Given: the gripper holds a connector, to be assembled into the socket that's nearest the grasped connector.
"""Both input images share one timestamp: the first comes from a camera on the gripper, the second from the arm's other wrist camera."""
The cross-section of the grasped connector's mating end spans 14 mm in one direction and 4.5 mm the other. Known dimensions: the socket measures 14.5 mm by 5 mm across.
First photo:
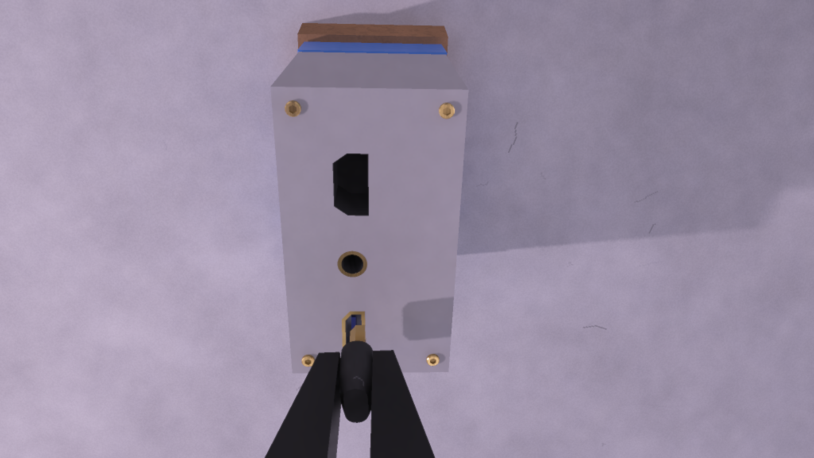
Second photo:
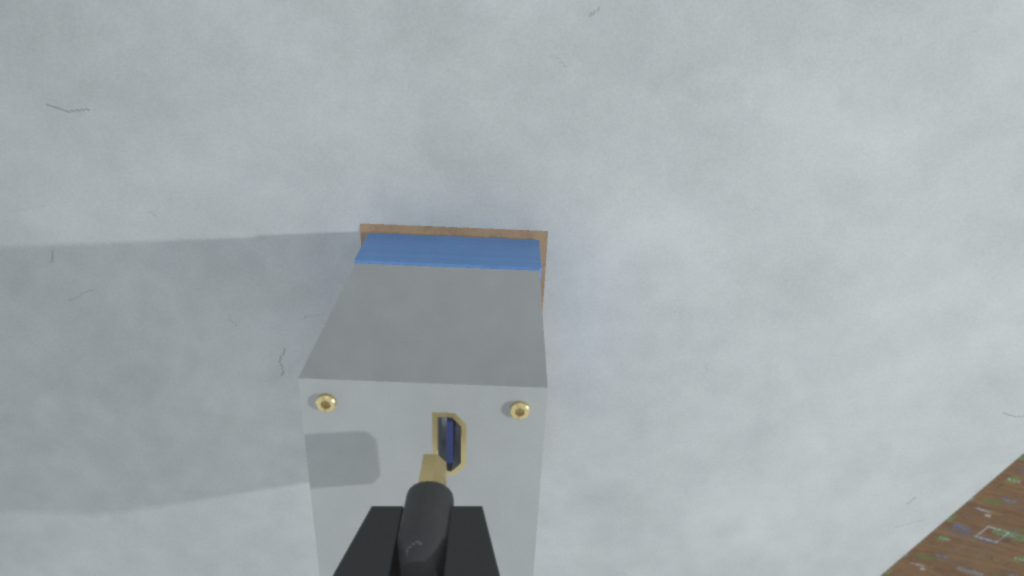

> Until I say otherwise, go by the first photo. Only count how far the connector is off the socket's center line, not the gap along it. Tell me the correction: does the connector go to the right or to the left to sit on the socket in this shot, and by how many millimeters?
To the left, 1.8 millimeters

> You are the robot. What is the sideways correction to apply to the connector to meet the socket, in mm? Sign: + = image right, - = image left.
-1.8 mm

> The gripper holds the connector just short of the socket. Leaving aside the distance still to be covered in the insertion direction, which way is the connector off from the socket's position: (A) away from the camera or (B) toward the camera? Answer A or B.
B

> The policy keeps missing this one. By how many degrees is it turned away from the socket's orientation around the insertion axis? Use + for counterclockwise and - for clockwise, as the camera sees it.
2°

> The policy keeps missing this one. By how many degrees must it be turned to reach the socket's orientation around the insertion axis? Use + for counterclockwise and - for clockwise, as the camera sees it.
-2°

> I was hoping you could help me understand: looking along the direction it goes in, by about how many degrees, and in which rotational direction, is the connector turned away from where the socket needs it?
2° counterclockwise
